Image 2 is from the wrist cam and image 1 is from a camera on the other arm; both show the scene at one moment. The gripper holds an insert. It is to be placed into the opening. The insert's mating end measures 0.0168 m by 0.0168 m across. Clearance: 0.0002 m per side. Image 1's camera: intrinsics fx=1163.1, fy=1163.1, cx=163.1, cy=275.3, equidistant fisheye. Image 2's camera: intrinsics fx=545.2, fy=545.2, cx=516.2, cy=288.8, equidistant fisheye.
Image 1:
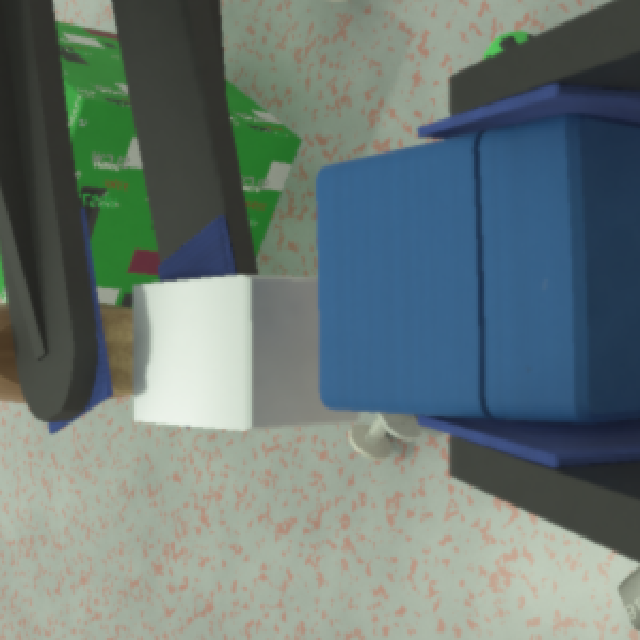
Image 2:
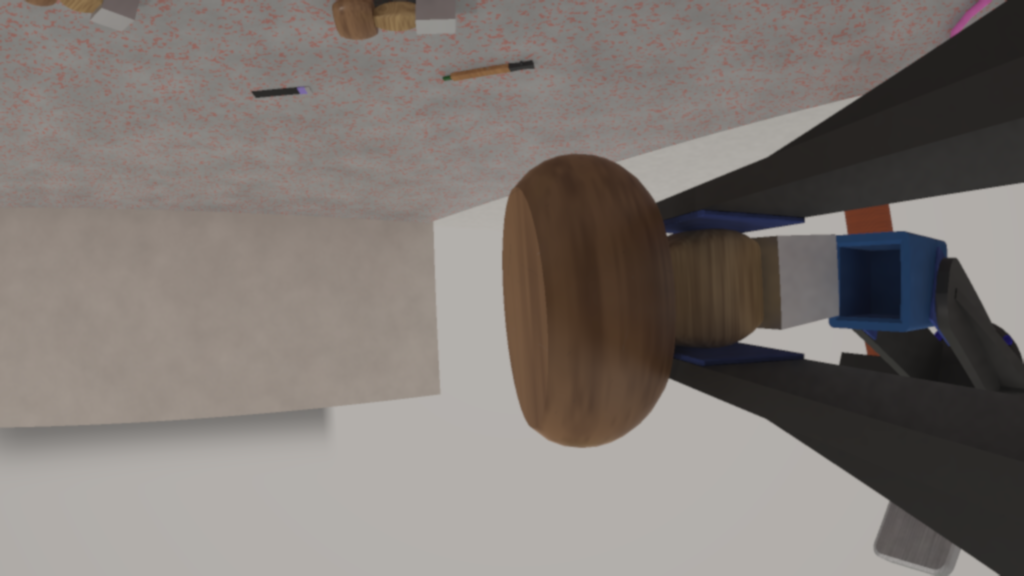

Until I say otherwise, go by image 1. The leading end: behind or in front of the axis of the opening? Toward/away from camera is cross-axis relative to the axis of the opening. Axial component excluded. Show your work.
Image 1: leading end at [307, 351], opening at [411, 288]
Image 2: leading end at [807, 275], opening at [868, 281]
Let g be the gap along the axis, d the offset away from image 1's camera, and s the offset downward in image 1
s ≈ 6.2 mm
In image 1 it looks 12.0 mm out along the axis: 0.66 g - 0.75 d + 0.03 s = 12.0
In image 2 it looks -1.0 mm across the axis (down is positive): -1.0 d = -1.0
Solving: g = 19.0 mm, d = 1.0 mm
Answer: behind
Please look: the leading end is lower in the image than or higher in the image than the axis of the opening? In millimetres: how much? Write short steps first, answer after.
Leading end at [307, 351], opening at [411, 288]
Gap along the axis ≈ 19.1 mm
Pushed straight in, it lands at [421, 350]
Its miss has a component of 62.8 px toward the bottom of the picture
Scale that way ≈ 10.21 px/mm
Offset = 62.8 / 10.21 = 6.2 mm
Answer: lower, 6.2 mm
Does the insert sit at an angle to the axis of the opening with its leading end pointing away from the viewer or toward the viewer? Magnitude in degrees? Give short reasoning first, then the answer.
Leading end at [307, 351]
30 mm back along its center line: [158, 352]
If it were straight, that would be at [174, 352]
The difference has a component of 16.9 px toward the viewer
At about 6.57 px/mm, that's 16.9 / 6.57 = 2.6 mm
Its back end leans asin(2.6 / 30) = 5° that way, so its leading end points away from the viewer
Answer: away, 5°
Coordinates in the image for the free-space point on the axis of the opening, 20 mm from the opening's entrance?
[293, 297]
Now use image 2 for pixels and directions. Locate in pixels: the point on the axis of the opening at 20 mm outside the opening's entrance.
[828, 280]
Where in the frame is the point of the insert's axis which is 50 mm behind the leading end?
[637, 296]
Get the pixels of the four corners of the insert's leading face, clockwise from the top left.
[776, 240], [835, 236], [839, 312], [780, 310]
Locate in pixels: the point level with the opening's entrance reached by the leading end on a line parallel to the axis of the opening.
[846, 276]
